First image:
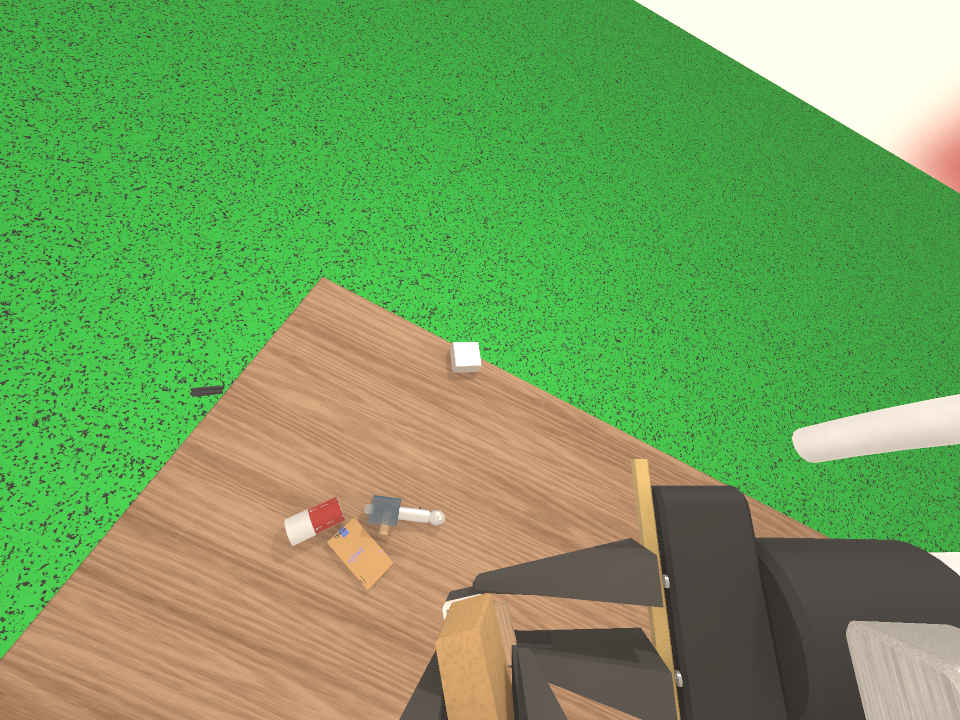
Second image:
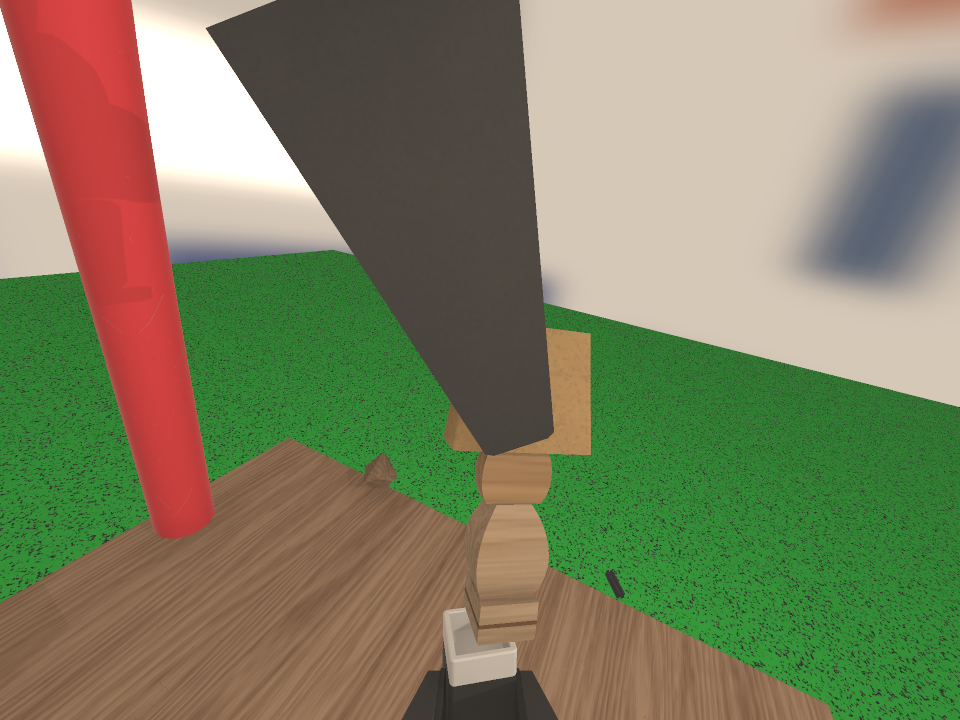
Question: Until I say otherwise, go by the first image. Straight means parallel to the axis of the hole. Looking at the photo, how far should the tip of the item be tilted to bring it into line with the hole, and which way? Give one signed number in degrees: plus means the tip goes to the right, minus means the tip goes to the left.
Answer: -5°

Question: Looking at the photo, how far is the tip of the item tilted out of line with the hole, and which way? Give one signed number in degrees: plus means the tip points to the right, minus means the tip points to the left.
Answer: 5°

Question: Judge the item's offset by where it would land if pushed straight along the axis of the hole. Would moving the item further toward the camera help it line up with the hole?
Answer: No

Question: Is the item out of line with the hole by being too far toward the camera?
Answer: Yes

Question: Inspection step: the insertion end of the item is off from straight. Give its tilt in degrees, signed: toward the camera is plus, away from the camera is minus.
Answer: -4°

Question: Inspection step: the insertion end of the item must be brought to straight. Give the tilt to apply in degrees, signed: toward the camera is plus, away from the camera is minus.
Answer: 4°

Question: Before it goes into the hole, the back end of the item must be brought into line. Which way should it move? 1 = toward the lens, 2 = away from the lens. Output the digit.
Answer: 2

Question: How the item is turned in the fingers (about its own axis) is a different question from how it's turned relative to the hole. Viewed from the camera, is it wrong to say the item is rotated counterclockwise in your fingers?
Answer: No

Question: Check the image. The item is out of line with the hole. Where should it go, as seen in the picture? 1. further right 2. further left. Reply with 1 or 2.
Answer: 2

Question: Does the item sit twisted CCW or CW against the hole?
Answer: It sits twisted 3° CCW.

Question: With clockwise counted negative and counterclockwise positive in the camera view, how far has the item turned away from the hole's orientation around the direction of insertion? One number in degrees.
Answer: +3°
